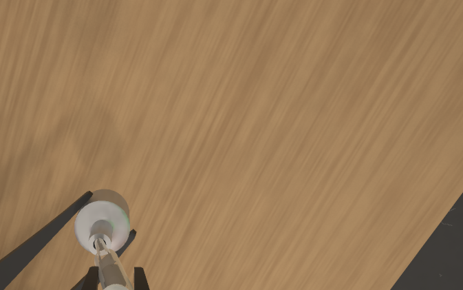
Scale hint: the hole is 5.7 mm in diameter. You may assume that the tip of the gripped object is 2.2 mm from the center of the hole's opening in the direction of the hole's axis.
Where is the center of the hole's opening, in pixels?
[99, 244]

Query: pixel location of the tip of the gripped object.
[99, 242]

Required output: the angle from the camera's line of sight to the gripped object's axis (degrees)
17°

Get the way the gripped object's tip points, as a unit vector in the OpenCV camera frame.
[-0.18, -0.13, 0.97]

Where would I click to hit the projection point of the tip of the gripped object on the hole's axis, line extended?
[99, 246]

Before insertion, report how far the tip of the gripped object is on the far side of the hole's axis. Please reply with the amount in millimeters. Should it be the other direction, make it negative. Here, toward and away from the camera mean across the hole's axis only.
-1.5

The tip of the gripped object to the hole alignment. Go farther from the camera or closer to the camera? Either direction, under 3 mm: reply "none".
none

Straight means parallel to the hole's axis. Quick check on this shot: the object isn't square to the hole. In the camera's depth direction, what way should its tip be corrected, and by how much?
Toward the camera, 3°

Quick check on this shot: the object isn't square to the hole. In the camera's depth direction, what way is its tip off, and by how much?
Away from the camera, 3°

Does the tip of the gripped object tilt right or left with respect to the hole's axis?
left
